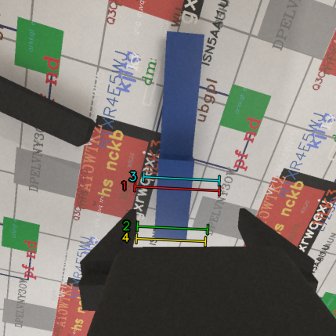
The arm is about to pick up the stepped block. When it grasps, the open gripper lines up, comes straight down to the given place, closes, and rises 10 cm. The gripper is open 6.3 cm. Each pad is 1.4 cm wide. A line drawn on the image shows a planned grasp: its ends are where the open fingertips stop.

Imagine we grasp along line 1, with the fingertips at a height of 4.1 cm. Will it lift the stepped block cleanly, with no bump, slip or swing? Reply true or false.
false
